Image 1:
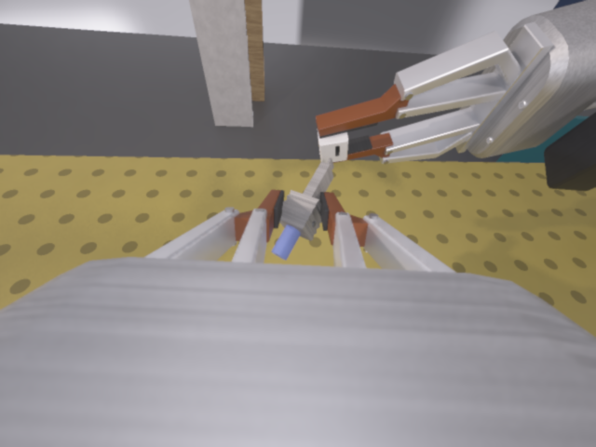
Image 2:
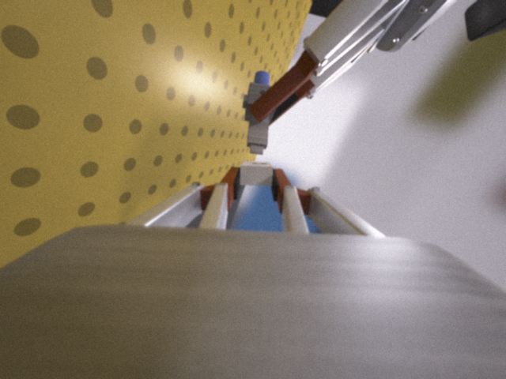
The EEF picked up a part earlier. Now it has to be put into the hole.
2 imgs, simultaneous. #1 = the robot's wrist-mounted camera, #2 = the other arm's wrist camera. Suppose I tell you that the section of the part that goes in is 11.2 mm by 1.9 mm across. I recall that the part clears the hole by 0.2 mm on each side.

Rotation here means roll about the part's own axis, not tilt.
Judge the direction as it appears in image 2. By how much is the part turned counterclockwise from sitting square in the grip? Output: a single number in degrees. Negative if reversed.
-19
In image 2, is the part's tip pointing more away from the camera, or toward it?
toward
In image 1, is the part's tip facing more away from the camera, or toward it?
away
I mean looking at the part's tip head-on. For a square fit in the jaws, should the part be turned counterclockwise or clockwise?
counterclockwise
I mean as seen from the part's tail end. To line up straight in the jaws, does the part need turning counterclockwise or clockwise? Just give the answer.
clockwise
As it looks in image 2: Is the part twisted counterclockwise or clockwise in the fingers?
clockwise
